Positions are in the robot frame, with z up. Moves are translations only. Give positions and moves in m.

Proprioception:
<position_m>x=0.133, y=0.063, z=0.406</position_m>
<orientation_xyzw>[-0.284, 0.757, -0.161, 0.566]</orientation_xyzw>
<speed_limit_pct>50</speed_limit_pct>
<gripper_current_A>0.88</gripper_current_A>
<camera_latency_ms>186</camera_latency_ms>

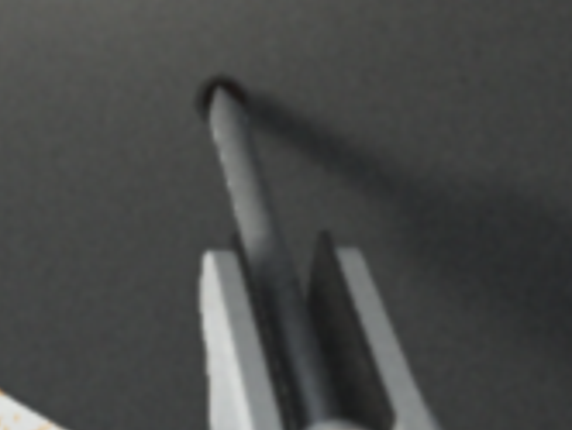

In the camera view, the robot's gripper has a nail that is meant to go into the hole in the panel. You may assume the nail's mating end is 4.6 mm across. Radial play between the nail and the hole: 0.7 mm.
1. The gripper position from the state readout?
x=0.133, y=0.063, z=0.406
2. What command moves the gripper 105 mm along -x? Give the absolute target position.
x=0.028, y=0.063, z=0.406
